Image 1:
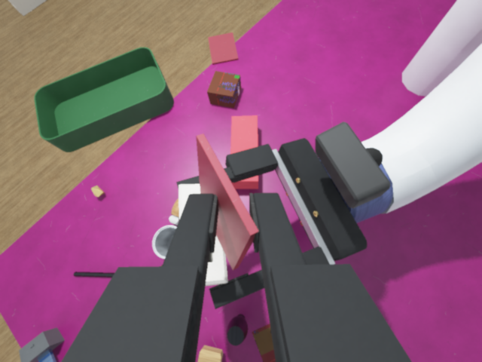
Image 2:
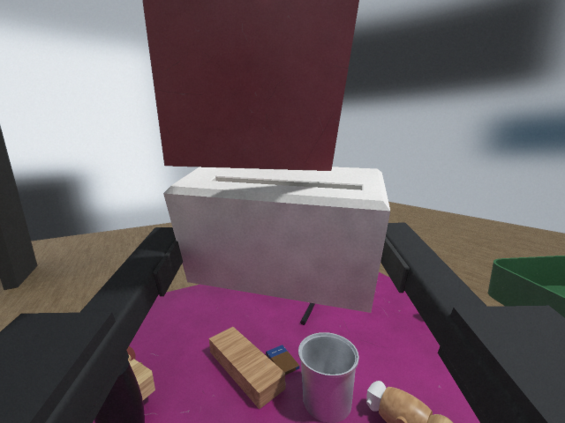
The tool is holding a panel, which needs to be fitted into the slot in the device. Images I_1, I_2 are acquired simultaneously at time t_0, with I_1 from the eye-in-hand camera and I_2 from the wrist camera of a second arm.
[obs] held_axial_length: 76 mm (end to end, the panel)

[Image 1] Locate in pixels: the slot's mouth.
[207, 224]
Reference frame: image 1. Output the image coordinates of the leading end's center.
[218, 233]
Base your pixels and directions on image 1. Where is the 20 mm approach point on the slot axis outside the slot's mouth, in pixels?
[209, 217]
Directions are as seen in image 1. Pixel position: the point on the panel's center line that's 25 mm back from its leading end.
[219, 221]
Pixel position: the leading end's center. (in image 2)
[250, 167]
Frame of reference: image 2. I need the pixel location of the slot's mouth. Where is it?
[282, 182]
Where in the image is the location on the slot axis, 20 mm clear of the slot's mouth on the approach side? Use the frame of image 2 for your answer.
[280, 124]
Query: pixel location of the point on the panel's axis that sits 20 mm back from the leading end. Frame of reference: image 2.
[252, 101]
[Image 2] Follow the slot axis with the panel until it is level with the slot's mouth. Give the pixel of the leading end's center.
[252, 187]
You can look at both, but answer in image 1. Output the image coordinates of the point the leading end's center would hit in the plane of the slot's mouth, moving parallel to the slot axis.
[217, 236]
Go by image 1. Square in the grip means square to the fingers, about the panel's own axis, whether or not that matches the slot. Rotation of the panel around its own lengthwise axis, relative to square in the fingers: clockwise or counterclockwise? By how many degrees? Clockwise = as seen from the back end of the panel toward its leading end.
Counterclockwise, 26°
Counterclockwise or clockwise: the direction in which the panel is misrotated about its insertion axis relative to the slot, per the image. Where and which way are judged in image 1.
counterclockwise
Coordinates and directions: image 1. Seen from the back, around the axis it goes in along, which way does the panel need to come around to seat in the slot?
Clockwise
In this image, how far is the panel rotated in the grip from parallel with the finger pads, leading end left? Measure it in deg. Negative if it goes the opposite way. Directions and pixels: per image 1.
6
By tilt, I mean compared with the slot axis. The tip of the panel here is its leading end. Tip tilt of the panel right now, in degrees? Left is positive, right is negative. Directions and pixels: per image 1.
-4°
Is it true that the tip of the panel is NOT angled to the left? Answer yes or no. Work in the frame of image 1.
yes
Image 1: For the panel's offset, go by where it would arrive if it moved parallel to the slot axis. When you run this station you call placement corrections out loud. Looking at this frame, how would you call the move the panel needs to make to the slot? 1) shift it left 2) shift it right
1
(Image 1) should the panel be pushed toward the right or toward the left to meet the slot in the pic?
toward the left
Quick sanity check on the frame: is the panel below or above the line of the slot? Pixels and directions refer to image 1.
Below
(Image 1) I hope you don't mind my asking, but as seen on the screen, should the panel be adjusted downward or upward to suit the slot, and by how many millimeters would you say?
Upward, 8.2 mm
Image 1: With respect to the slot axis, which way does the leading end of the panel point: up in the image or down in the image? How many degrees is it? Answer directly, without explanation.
Down, 5°
